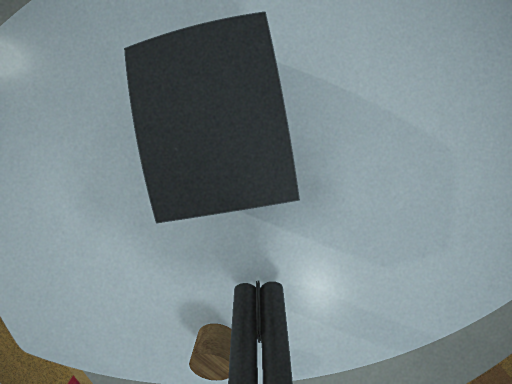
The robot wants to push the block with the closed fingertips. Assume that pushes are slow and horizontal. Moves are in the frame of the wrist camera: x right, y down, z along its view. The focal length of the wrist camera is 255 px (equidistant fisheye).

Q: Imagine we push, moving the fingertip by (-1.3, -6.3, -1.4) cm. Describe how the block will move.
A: It slides along with almost no turn.

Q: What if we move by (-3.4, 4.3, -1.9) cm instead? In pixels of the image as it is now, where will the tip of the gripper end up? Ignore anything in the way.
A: (196, 365)
